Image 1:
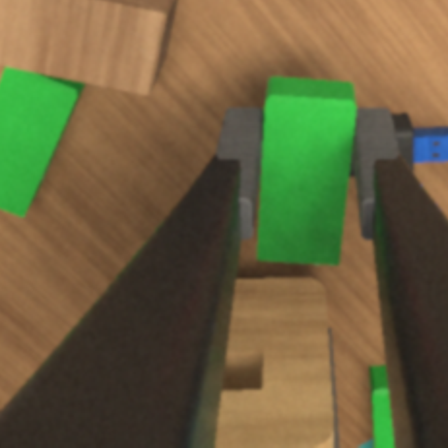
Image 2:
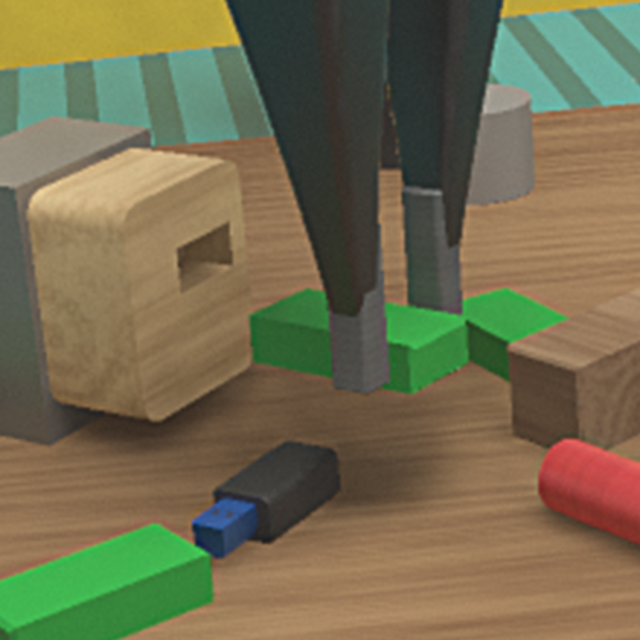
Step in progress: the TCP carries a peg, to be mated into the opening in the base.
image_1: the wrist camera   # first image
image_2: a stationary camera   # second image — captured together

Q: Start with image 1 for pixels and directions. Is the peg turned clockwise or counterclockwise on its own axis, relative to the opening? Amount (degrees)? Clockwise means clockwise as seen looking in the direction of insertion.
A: 2° clockwise
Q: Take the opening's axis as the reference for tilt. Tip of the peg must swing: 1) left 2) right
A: 2
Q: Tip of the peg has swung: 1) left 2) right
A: 1
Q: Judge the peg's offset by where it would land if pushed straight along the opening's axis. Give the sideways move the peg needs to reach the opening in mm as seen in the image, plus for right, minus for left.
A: -19.4 mm
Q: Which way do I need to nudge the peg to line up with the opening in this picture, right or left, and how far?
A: Left, 19.4 mm
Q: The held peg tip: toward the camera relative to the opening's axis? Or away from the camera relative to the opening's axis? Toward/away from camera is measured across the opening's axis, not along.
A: away
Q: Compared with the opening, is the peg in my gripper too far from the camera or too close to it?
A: It's too far from the camera.
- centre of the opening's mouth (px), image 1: [223, 371]
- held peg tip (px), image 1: [298, 250]
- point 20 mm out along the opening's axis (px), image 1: [220, 308]
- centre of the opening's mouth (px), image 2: [205, 257]
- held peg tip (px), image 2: [276, 323]
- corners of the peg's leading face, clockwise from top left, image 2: [248, 317], [300, 293], [303, 330], [251, 355]
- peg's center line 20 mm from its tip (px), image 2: [349, 337]
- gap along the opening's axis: 33.1 mm
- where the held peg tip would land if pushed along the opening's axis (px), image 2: [155, 303]
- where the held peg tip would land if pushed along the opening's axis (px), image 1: [299, 355]
